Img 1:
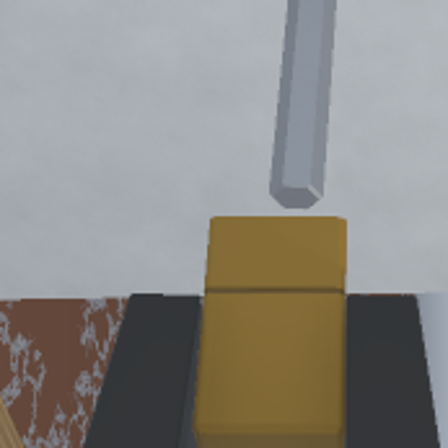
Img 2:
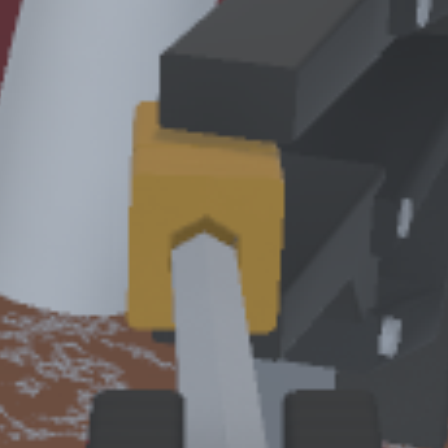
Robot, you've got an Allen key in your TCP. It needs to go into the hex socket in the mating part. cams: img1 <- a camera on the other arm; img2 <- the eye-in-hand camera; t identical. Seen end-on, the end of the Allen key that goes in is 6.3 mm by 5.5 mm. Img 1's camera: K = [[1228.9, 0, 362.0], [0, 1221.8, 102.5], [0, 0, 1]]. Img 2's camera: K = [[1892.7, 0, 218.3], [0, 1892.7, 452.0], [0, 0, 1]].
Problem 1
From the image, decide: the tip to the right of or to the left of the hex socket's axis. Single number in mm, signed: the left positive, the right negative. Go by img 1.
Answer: -2

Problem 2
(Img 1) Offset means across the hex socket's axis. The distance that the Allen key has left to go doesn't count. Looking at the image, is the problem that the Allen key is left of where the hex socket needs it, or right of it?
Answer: It's right of it.

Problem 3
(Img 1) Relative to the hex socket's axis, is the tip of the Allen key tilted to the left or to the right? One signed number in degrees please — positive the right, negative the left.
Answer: -2

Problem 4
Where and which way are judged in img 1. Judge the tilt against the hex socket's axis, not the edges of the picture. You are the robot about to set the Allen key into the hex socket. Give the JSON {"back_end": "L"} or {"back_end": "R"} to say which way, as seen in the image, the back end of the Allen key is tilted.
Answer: {"back_end": "R"}
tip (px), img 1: (295, 198)
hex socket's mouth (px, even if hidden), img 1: (280, 248)
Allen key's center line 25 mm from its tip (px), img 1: (309, 30)
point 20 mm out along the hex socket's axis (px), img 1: (286, 105)
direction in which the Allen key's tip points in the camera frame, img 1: [-0.04, 0.81, -0.58]
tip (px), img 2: (203, 265)
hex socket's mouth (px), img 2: (204, 254)
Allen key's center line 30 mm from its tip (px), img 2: (217, 396)
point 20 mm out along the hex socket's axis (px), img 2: (209, 340)
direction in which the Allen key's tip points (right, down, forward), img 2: [-0.04, -0.40, 0.91]
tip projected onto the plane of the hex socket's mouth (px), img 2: (201, 239)
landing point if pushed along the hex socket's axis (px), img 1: (293, 249)
